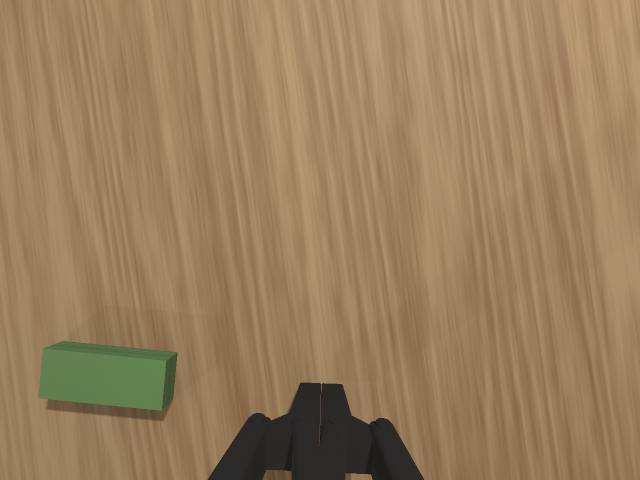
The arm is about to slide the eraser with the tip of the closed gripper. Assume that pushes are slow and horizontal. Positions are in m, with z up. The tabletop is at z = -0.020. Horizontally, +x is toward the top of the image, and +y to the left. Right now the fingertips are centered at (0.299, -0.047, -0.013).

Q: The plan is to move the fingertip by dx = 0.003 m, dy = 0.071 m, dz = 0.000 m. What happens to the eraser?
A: It slides along with almost no turn.

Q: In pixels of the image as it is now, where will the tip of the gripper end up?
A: (155, 388)
